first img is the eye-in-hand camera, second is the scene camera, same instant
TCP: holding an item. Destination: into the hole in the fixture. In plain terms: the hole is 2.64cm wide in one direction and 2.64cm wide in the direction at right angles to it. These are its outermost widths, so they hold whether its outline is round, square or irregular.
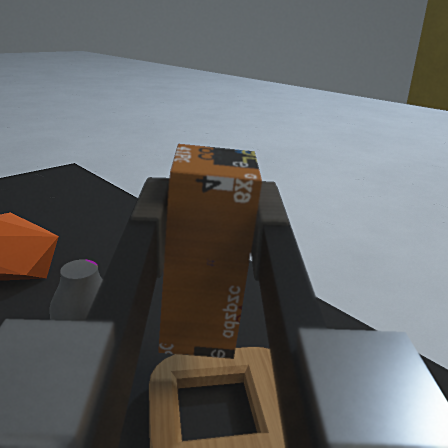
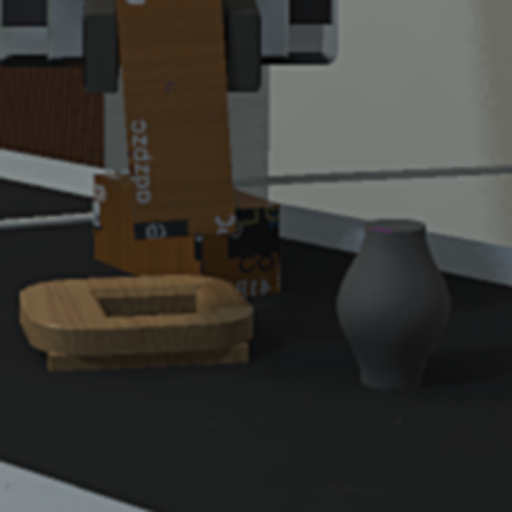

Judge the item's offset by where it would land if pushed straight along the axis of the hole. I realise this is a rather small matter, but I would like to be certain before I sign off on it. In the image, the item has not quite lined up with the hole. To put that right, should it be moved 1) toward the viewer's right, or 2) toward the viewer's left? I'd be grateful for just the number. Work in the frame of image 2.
2
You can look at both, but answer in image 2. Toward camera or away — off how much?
10.5 mm toward the camera.
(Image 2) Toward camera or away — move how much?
10.5 mm away from the camera.
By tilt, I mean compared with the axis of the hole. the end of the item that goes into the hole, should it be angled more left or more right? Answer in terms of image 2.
left
